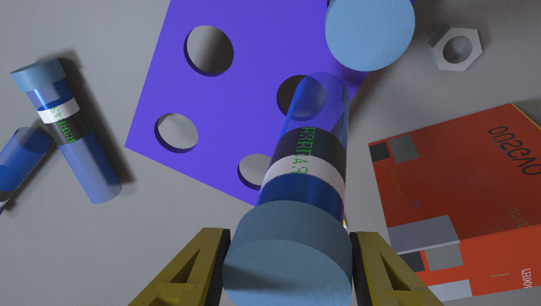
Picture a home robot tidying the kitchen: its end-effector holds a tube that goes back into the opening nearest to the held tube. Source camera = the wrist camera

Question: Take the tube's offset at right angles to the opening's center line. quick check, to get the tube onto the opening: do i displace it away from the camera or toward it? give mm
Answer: away from the camera, 10.5 mm
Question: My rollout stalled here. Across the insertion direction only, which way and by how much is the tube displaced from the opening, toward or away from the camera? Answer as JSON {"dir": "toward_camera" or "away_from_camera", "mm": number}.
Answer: {"dir": "toward_camera", "mm": 10.5}
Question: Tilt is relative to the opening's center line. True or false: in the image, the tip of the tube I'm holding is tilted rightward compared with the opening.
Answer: True
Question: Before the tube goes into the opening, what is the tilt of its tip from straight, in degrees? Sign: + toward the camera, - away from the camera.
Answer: +3°
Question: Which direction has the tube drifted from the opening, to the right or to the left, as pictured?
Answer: It has drifted to the right.
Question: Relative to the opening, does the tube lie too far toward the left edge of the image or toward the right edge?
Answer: It lies too far toward the right edge.
